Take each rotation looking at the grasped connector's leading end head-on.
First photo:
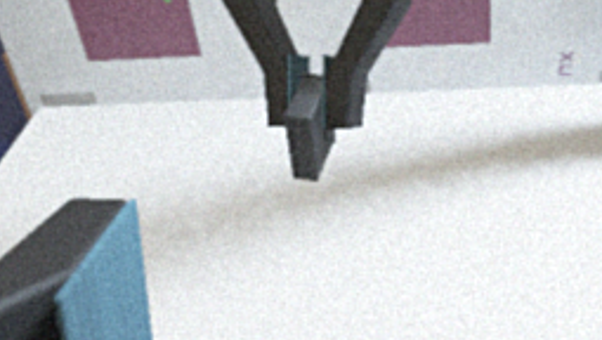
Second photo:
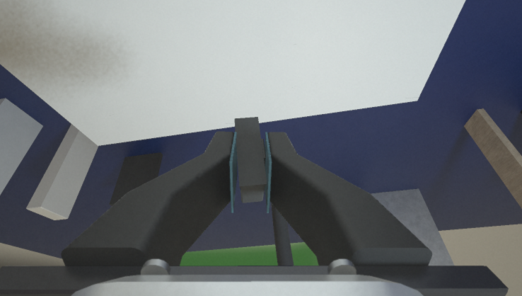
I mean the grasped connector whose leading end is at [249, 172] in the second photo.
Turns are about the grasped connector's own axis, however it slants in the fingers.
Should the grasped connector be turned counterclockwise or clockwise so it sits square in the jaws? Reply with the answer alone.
Counterclockwise
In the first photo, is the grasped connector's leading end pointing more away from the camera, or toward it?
Toward
